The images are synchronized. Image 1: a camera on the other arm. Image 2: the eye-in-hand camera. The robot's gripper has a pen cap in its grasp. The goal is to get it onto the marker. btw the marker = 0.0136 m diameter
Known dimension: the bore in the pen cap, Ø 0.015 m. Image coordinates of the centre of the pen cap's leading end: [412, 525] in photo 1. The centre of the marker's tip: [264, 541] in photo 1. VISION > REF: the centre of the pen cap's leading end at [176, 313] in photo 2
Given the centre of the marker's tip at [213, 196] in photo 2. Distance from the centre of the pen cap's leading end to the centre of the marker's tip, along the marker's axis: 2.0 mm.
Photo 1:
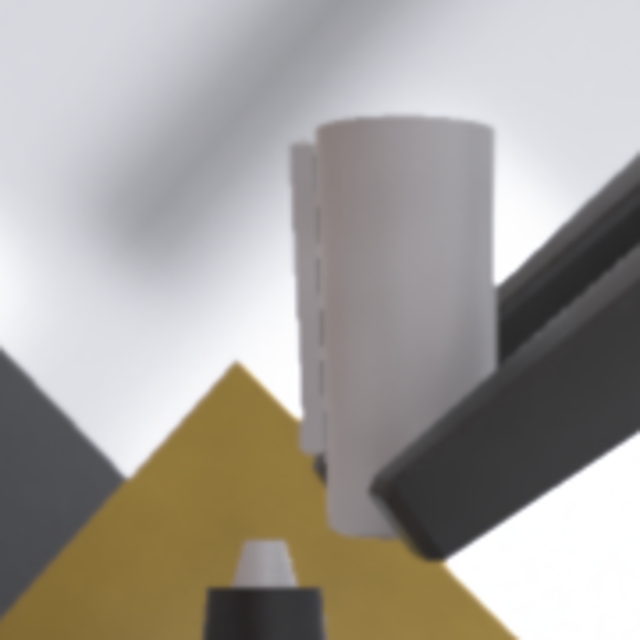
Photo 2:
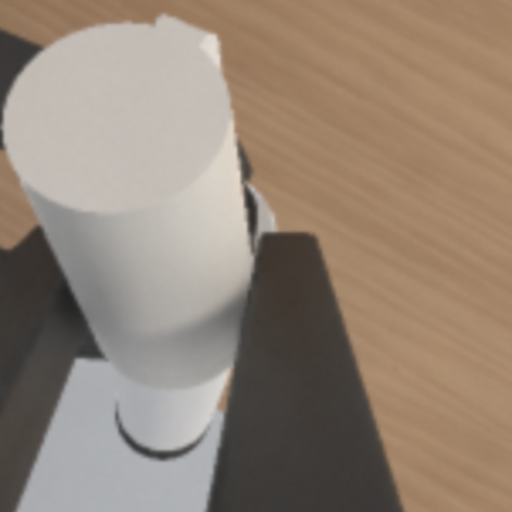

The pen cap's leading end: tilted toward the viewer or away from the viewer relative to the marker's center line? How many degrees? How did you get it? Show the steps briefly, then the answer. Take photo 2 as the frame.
Leading end at [176, 313]
30 mm back along its center line: [136, 177]
If it were straight, that would be at [198, 207]
The difference has a component of 18.6 px away from the viewer
At about 10.34 px/mm, that's 18.6 / 10.34 = 1.8 mm
Its back end leans asin(1.8 / 30) = 3° that way, so its leading end points toward the viewer
Answer: 3° toward
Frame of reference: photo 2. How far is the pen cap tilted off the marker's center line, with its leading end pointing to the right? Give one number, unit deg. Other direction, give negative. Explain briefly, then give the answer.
Leading end at [176, 313]
30 mm back along its center line: [136, 177]
If it were straight, that would be at [198, 207]
The difference has a component of 67.3 px to the left
At about 11.44 px/mm, that's 67.3 / 11.44 = 5.9 mm
Its back end leans asin(5.9 / 30) = 11° that way, so its leading end points to the right
Answer: 11
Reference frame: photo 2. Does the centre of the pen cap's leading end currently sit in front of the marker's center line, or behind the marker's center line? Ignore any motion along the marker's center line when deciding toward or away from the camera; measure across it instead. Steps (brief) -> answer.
Photo 2: leading end at [176, 313], marker at [213, 196]
Photo 1: leading end at [412, 525], marker at [264, 541]
Let g be the gap along the axis, d the offset away from photo 2's camera, and s the offset to the right in photo 2
s ≈ -1.2 mm
In photo 2 it looks -13.6 mm out along the axis: 0.41 g + 0.91 d + 0.01 s = -13.6
In photo 1 it looks 2.0 mm out along the axis: 1.0 g - 0.04 s = 2.0
Solving: g = 2.0 mm, d = -15.8 mm
Answer: in front
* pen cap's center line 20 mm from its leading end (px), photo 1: [409, 338]
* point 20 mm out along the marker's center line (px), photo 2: [231, 118]
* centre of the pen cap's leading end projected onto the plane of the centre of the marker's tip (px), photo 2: [175, 318]
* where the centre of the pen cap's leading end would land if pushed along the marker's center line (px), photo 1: [412, 543]
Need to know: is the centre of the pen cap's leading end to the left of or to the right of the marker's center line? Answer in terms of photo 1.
right
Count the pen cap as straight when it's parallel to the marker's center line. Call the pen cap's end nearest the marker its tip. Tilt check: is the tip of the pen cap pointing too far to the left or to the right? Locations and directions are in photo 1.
right
